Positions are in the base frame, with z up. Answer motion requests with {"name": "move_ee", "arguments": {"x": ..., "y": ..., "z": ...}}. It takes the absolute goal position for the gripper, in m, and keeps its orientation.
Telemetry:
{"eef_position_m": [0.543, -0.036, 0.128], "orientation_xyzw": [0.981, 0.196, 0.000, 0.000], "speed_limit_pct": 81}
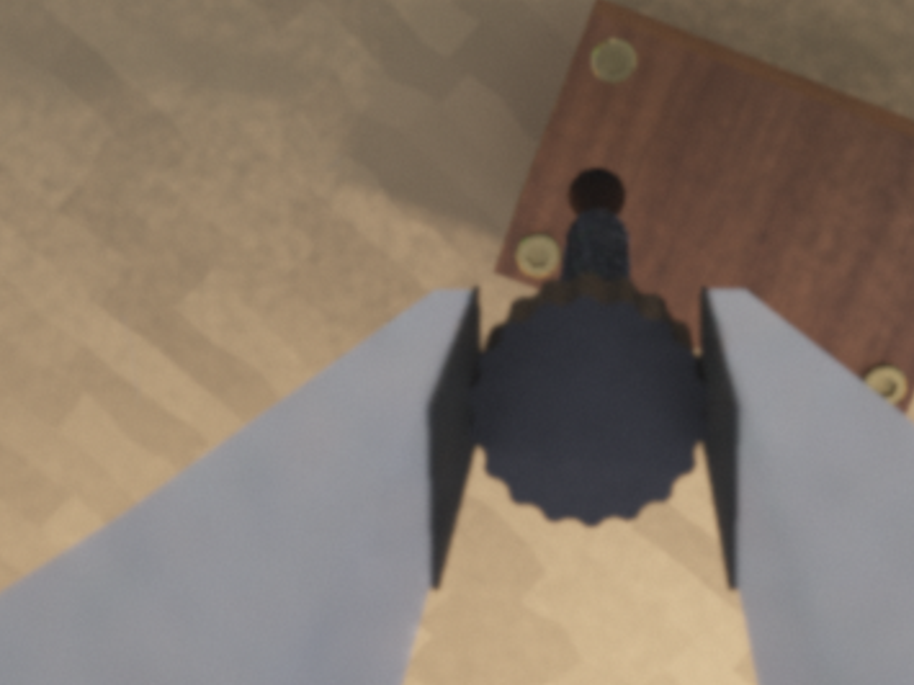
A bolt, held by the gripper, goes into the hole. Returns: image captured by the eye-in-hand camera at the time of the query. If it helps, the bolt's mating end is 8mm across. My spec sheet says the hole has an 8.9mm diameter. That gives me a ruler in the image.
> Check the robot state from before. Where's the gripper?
[0.543, -0.036, 0.128]
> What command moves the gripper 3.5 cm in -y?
{"name": "move_ee", "arguments": {"x": 0.543, "y": -0.071, "z": 0.128}}
